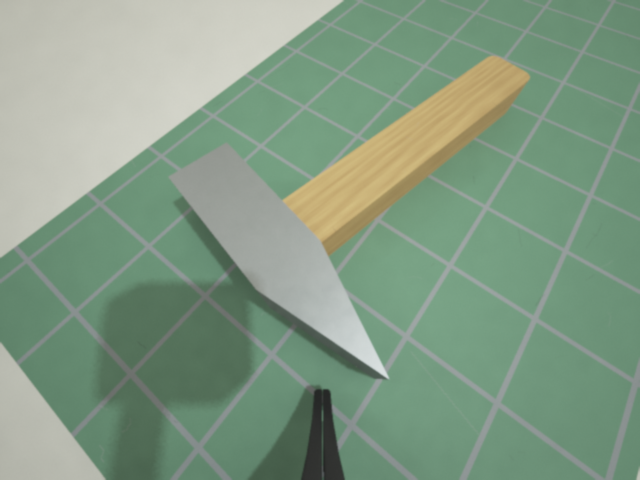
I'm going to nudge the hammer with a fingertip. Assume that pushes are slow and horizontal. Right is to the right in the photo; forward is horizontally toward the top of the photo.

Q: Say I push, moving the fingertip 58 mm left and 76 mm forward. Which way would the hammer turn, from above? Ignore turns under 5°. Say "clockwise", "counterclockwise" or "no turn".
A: no turn
